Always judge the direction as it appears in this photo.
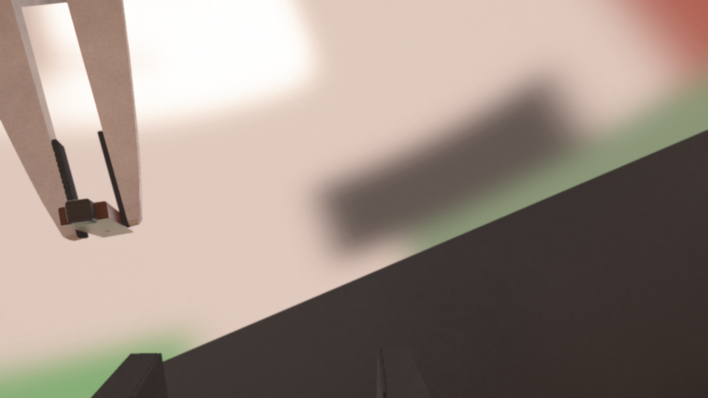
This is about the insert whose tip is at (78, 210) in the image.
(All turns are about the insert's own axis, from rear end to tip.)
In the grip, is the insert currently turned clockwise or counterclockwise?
clockwise
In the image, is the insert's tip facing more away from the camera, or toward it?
toward
